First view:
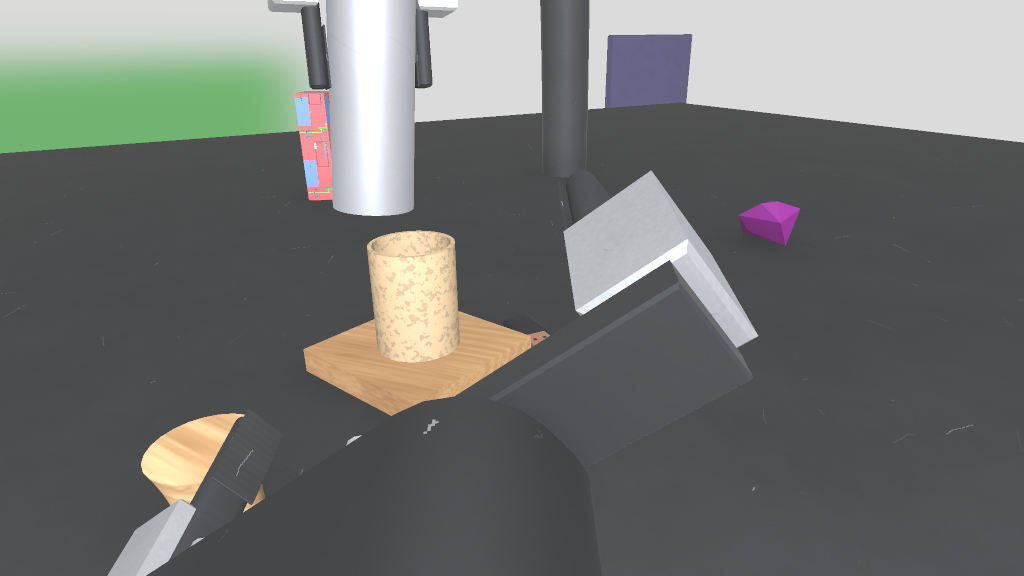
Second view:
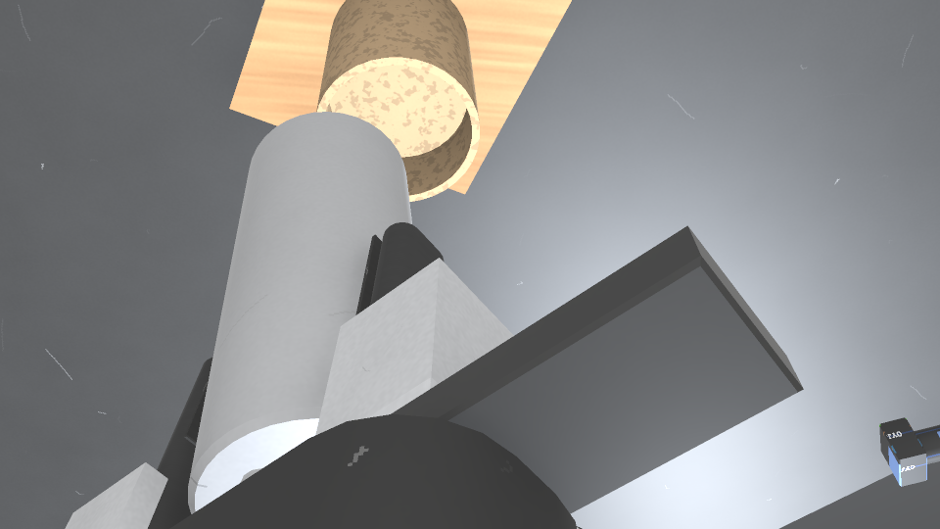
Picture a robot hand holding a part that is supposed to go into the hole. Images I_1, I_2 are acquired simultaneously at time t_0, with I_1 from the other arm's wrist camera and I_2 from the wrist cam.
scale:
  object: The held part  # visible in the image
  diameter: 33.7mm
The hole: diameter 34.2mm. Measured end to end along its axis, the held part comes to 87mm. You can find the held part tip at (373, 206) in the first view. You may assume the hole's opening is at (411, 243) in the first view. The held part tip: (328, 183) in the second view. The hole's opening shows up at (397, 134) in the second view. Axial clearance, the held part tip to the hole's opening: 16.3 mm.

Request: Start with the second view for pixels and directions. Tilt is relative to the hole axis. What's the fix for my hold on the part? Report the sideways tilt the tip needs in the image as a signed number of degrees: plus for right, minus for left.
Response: 3°
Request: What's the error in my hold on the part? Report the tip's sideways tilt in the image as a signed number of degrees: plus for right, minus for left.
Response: -3°
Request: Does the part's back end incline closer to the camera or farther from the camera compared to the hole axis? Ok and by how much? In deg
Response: Closer, 4°
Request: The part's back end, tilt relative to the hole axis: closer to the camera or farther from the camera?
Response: Closer
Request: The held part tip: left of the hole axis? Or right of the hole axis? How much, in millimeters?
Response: Left, 14 mm
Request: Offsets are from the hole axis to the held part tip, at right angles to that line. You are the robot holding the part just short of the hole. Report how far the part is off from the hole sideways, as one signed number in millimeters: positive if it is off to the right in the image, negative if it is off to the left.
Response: -14 mm
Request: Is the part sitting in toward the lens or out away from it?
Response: out
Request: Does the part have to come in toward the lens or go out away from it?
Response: in
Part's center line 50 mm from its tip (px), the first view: (372, 83)
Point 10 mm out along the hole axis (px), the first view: (409, 221)
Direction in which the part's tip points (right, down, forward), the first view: [-0.06, 0.94, 0.34]
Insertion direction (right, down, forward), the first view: [0.01, 0.93, 0.38]
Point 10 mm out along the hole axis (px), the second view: (397, 156)
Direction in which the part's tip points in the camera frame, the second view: [-0.12, -0.57, 0.81]
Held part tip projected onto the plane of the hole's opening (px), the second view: (334, 145)
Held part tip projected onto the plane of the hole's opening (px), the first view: (377, 242)
